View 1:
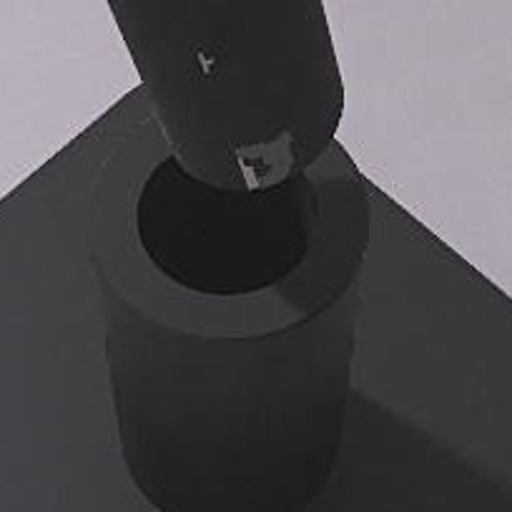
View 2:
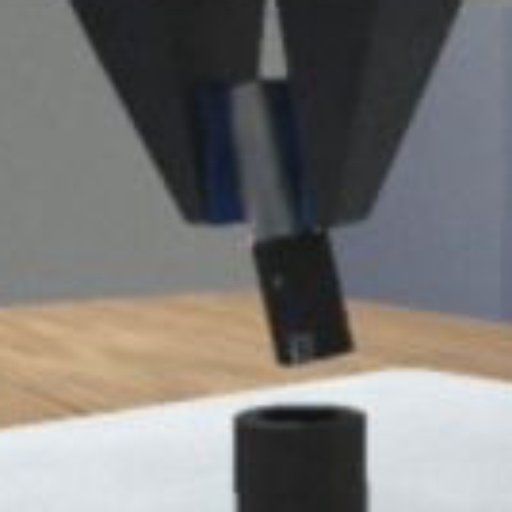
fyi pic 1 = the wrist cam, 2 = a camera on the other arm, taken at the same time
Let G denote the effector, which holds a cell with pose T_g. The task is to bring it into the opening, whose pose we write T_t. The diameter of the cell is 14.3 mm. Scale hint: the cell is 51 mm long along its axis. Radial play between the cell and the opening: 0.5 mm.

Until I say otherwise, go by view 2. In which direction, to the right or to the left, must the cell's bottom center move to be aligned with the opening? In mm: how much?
Left, 3.2 mm

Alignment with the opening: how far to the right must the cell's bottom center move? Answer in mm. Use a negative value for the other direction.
-3.2

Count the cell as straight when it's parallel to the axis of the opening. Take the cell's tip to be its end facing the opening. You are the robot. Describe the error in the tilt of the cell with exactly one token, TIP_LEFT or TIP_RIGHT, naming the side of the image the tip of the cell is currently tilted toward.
TIP_RIGHT

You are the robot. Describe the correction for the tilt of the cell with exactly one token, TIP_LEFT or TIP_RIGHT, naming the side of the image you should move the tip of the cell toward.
TIP_LEFT

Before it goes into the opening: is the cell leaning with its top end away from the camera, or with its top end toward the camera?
away

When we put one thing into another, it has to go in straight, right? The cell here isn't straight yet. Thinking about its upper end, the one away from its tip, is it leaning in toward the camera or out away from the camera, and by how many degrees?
Out away from the camera, 6.1 degrees.

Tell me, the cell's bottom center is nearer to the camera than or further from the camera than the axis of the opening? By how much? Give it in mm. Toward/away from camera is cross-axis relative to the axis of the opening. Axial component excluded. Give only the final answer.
Further, 1.1 mm
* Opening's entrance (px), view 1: [227, 214]
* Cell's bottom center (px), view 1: [255, 113]
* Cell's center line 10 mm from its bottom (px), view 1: [225, 27]
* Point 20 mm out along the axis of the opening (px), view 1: [225, 52]
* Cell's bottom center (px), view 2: [316, 360]
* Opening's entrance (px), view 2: [299, 415]
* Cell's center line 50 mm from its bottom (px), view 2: [256, 86]
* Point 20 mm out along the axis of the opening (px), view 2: [297, 305]
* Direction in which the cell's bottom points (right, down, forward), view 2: [0.21, 0.98, 0.05]
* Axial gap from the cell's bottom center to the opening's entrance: 9.8 mm
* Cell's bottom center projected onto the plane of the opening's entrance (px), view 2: [317, 413]
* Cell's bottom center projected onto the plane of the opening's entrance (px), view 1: [254, 188]

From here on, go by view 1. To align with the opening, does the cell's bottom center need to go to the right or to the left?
Left
